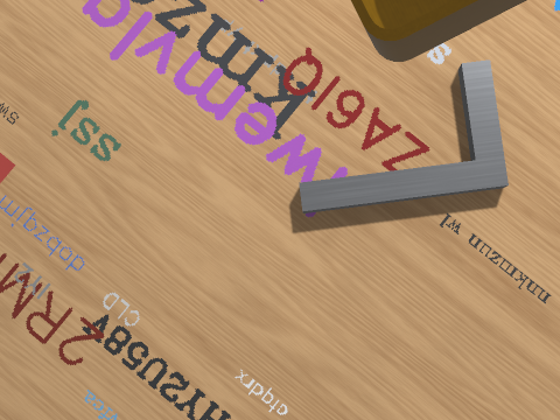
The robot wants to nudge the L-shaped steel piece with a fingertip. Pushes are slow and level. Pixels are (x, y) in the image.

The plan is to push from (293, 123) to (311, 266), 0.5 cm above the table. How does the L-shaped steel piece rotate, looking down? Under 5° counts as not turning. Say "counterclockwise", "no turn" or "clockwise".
counterclockwise
